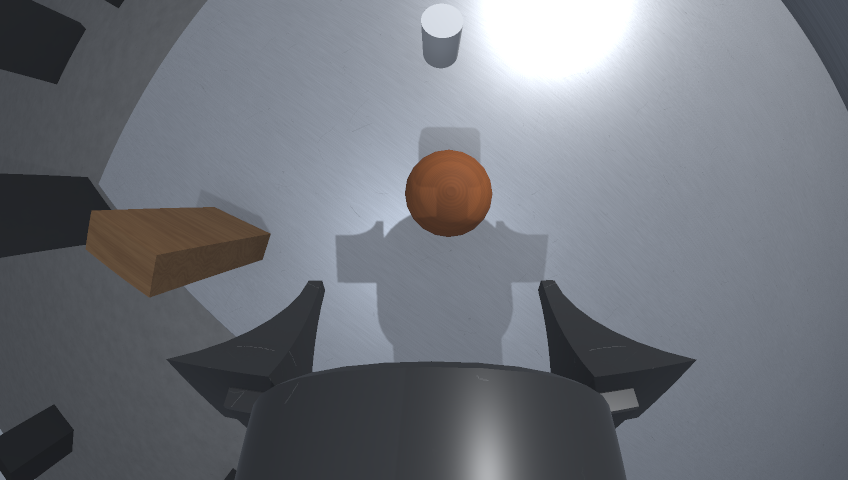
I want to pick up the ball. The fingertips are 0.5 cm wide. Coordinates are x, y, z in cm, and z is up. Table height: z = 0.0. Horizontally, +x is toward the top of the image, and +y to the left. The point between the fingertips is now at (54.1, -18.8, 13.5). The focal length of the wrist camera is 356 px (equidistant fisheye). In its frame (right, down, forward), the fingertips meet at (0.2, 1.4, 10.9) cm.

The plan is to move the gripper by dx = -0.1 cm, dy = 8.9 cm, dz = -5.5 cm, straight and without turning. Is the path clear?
No
